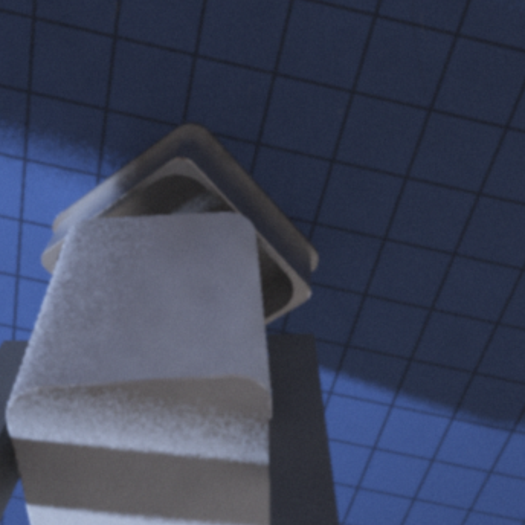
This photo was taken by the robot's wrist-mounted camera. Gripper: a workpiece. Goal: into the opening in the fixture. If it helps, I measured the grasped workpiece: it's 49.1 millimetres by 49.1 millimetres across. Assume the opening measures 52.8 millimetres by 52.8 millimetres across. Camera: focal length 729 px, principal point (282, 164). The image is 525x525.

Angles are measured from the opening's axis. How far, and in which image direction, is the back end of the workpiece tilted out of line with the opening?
7° to the right
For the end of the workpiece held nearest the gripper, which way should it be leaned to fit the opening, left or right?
left
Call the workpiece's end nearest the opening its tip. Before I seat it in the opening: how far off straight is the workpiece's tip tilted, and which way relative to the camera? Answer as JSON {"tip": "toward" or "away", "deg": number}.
{"tip": "away", "deg": 4}
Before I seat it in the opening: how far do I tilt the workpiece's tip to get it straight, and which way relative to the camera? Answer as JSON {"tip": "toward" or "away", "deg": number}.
{"tip": "toward", "deg": 4}
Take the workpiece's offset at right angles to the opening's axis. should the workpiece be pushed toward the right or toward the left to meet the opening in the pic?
toward the right
